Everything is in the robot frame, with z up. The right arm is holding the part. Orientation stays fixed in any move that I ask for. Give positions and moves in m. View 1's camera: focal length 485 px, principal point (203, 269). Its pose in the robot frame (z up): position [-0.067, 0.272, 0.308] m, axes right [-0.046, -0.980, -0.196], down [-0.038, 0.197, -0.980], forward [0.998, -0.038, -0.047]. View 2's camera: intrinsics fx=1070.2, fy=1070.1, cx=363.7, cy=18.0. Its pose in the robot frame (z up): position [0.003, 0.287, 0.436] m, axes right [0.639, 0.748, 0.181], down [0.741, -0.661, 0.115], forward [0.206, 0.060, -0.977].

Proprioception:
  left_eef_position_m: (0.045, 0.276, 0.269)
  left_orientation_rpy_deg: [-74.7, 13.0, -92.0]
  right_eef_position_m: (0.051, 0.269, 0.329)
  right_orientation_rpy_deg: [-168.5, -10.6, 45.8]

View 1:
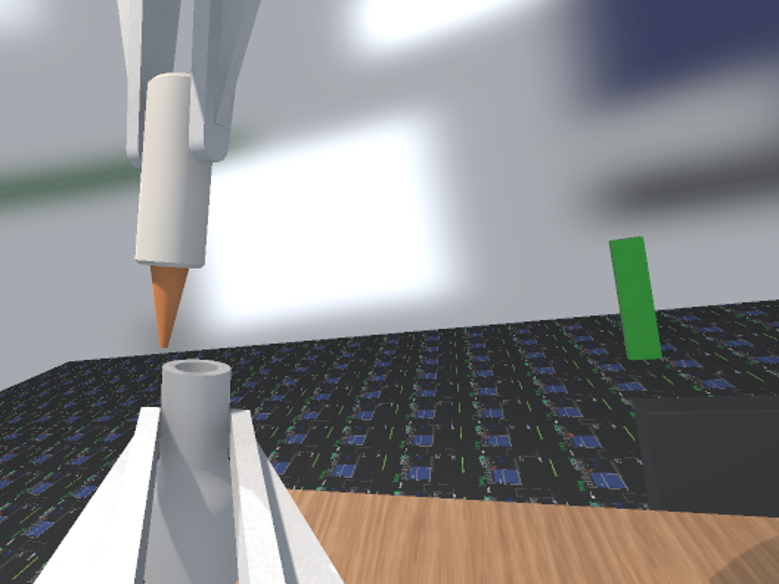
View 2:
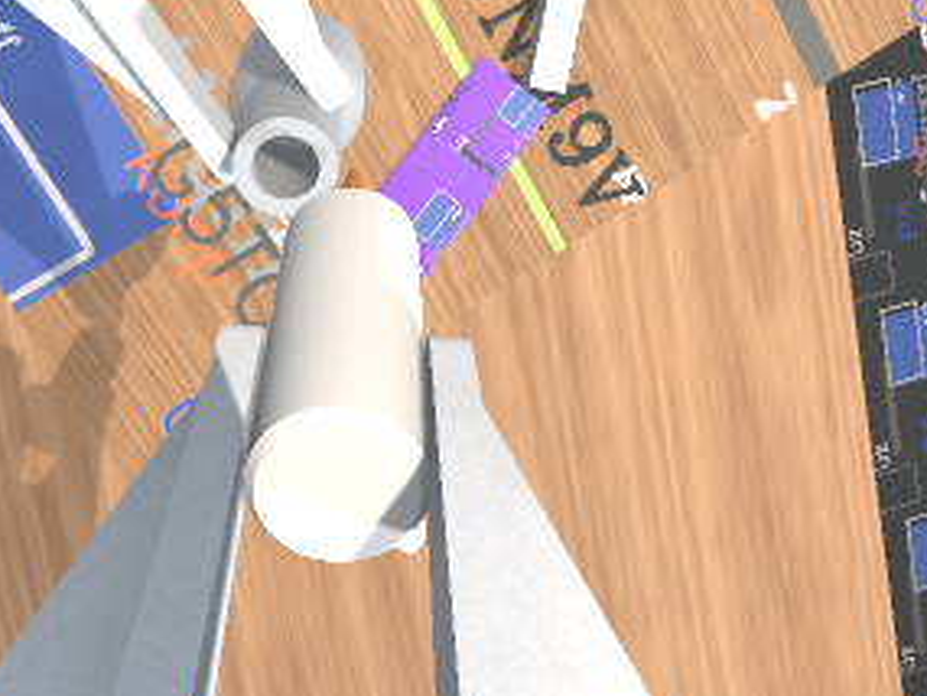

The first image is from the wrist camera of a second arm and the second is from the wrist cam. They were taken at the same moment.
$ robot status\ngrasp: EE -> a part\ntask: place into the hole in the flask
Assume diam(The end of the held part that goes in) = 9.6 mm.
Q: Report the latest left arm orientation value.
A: [-74.7, 13.0, -92.0]
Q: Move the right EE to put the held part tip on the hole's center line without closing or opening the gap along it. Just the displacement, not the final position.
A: (-0.007, -0.008, -0.002)
